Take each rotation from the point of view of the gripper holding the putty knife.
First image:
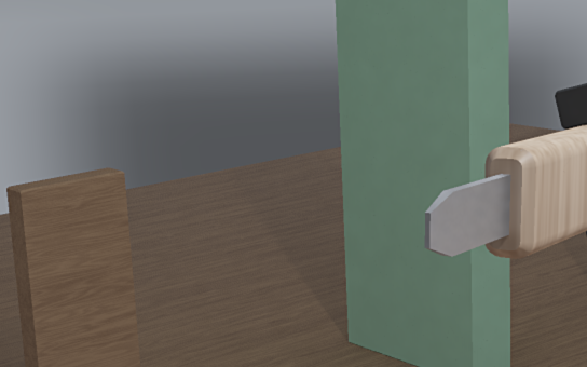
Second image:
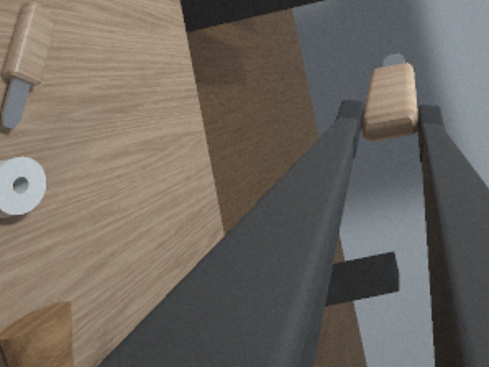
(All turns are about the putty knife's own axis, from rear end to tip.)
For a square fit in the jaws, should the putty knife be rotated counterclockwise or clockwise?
clockwise
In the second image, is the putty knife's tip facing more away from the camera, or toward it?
away
